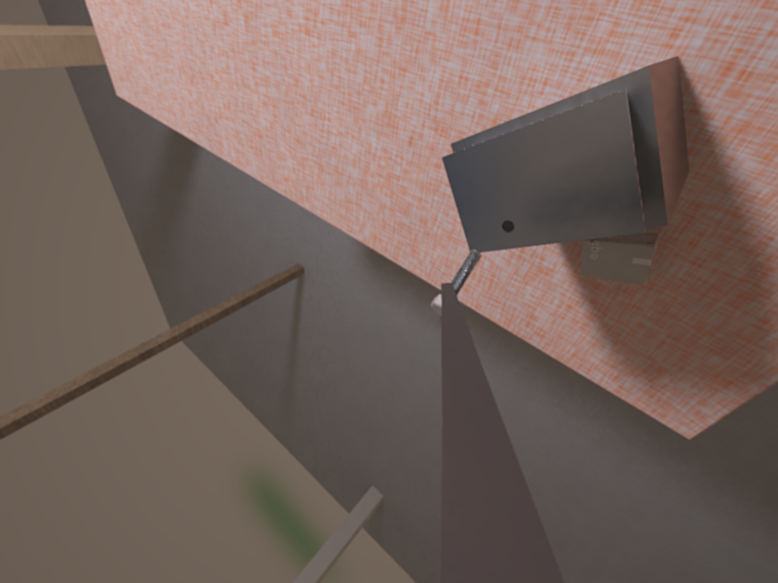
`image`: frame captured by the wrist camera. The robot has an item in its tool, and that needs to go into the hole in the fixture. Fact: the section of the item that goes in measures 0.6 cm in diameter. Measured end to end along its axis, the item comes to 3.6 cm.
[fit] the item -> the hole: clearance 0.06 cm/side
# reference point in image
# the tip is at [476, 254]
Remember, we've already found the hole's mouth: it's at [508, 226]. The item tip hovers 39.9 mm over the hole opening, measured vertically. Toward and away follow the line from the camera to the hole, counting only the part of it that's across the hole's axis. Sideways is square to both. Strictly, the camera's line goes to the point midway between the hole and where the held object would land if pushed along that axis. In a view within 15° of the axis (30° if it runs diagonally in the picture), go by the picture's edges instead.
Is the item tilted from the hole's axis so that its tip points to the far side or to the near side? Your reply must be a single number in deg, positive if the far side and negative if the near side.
-18
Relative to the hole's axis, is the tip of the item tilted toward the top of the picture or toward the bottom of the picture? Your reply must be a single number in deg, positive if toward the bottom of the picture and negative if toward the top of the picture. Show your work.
Tip at [476, 254]
30 mm back along its center line: [446, 300]
If it were straight, that would be at [443, 280]
The difference has a component of 17.5 px toward the bottom of the picture
At about 2.23 px/mm, that's 17.5 / 2.23 = 7.8 mm
Its back end leans asin(7.8 / 30) = 15° that way, so its tip points toward the top of the picture
Answer: -15
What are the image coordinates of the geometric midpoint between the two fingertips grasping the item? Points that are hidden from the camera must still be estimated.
[446, 299]
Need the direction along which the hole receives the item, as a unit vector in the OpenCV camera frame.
[0.63, -0.45, 0.63]
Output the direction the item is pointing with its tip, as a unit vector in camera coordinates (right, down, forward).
[0.54, -0.75, 0.38]
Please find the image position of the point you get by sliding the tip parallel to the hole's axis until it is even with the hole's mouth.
[509, 226]
